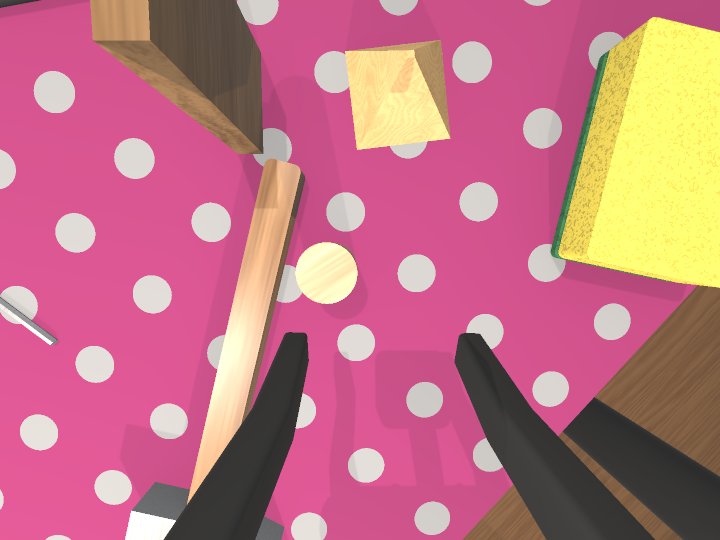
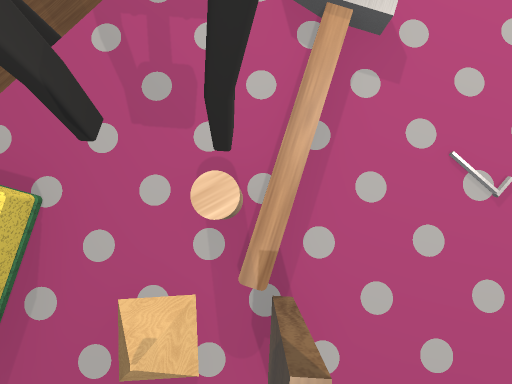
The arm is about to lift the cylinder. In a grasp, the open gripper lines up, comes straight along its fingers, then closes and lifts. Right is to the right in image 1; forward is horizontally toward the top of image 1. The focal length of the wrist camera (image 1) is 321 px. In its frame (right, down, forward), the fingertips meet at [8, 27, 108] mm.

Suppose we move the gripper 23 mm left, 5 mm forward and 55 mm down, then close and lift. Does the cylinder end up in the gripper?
No

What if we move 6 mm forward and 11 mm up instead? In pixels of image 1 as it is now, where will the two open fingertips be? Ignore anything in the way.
[302, 340] and [468, 341]

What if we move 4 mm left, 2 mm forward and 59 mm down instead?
[316, 307] and [412, 308]

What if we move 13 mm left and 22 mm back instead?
[271, 412] and [418, 412]

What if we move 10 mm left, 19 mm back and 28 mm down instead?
[294, 371] and [412, 371]

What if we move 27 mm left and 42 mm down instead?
[263, 319] and [370, 320]

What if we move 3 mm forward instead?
[307, 340] and [456, 341]

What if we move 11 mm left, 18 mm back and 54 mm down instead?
[302, 349] and [400, 349]
